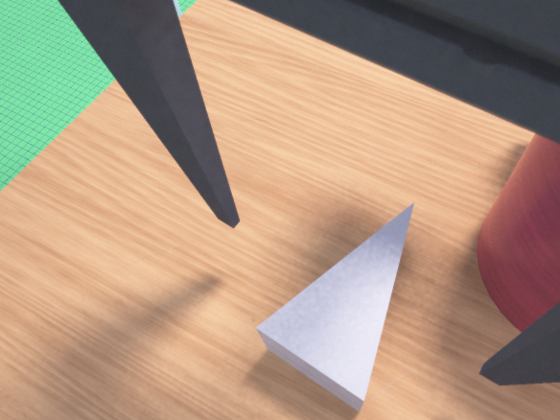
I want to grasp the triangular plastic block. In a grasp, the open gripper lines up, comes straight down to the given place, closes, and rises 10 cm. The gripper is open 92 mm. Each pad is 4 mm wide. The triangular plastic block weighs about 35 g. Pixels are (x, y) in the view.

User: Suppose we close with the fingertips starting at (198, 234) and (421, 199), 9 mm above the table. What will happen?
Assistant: The fingers miss it, and close on air.
